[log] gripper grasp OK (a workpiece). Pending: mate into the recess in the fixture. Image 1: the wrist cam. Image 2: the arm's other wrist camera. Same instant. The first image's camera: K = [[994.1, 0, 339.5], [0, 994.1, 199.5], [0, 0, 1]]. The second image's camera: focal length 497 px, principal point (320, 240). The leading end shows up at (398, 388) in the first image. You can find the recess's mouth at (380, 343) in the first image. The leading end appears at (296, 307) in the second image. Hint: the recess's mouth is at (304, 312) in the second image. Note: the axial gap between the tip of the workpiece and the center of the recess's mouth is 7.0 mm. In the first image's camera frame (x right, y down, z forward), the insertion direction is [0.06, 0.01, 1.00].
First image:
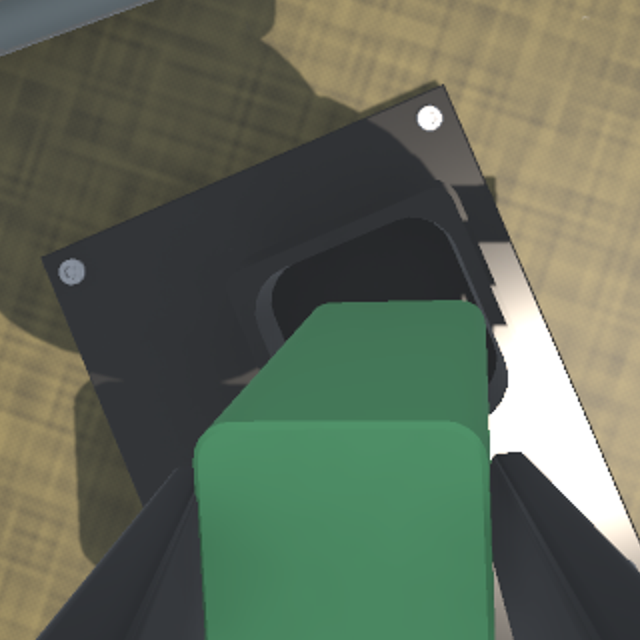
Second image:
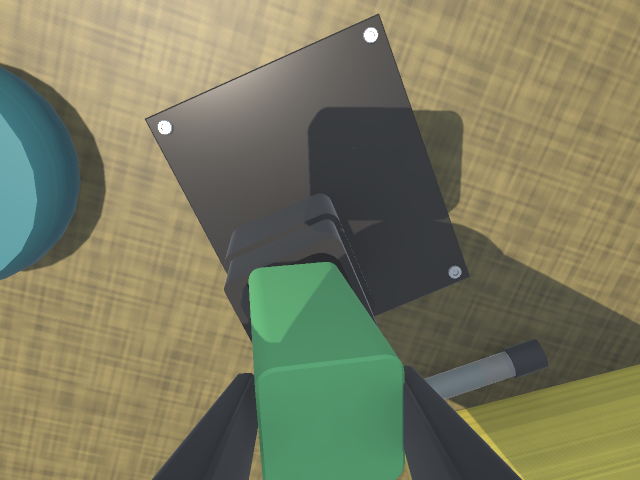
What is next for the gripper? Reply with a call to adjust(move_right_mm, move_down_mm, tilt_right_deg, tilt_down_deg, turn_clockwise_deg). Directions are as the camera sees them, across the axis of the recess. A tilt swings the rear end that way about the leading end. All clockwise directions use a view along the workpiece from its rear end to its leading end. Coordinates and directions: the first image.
adjust(-2.8, -5.5, 4, -5, -21)
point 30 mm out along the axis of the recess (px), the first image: (375, 375)
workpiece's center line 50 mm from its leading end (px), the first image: (356, 523)
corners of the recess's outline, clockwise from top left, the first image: (241, 286), (437, 202), (523, 402), (323, 484)
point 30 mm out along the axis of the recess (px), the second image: (310, 367)
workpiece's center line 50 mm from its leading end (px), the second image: (324, 399)
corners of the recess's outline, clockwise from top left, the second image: (231, 288), (333, 245), (373, 335), (277, 374)
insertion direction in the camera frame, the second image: [-0.08, -0.32, 0.95]
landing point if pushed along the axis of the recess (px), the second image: (295, 296)
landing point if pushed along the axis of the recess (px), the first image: (398, 380)
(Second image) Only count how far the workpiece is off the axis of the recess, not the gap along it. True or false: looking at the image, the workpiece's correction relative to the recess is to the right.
True
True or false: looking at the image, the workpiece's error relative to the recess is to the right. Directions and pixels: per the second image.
False
